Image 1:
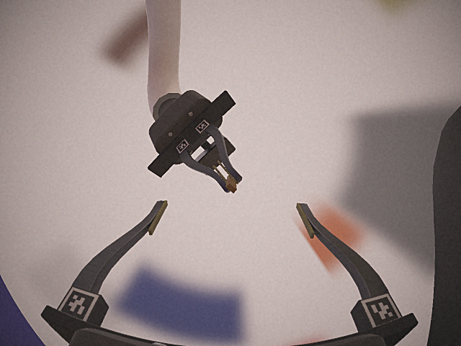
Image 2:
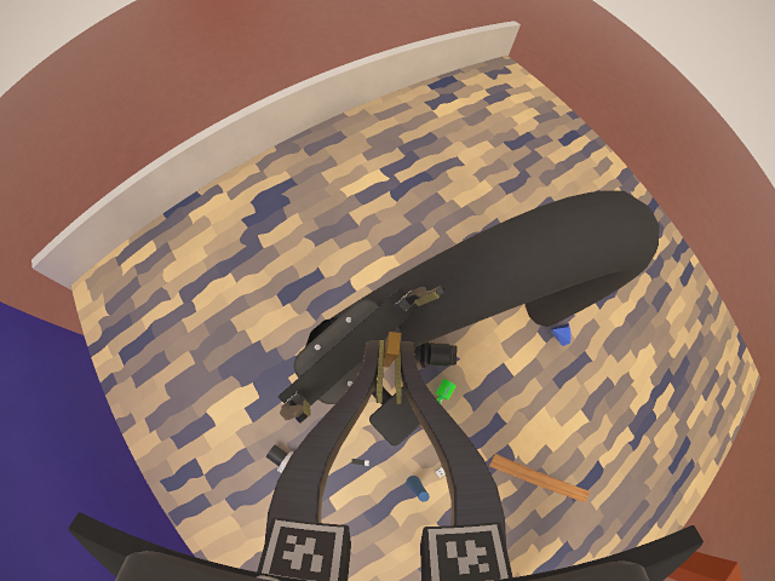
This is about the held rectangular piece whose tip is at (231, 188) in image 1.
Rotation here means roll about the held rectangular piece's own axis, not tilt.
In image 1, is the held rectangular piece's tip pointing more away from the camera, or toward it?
Toward

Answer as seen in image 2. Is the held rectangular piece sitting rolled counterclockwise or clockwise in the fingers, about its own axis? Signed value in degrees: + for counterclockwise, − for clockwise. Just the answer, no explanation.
-6
